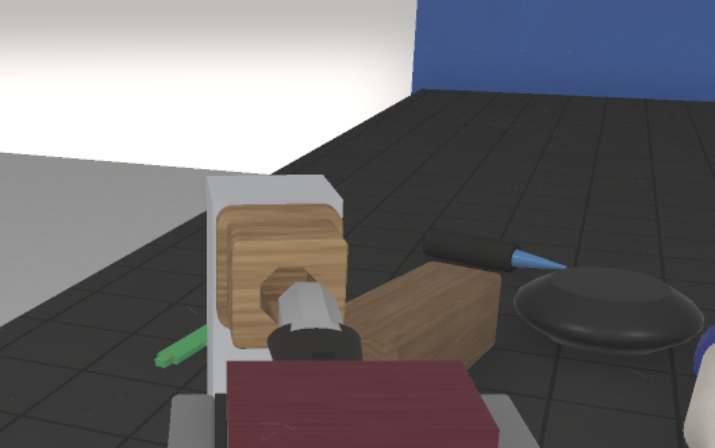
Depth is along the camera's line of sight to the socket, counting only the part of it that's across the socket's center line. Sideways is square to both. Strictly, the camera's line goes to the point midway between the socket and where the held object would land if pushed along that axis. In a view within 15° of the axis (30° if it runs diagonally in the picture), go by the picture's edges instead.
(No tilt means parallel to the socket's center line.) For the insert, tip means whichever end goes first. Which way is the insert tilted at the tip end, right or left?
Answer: Right
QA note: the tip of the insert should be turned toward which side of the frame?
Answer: Left
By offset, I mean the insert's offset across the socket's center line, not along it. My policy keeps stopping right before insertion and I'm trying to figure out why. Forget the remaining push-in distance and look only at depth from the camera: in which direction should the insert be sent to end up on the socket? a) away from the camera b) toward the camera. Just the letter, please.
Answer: b
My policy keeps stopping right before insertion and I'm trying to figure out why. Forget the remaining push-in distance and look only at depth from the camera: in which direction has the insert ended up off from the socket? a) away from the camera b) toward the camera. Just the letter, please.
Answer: a
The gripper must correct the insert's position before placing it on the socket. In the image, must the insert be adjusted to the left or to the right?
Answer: To the left
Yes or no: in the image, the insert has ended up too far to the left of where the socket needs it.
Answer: No
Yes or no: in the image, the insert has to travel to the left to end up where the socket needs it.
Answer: Yes
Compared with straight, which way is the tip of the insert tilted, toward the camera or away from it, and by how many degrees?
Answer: Toward the camera, 1.5°
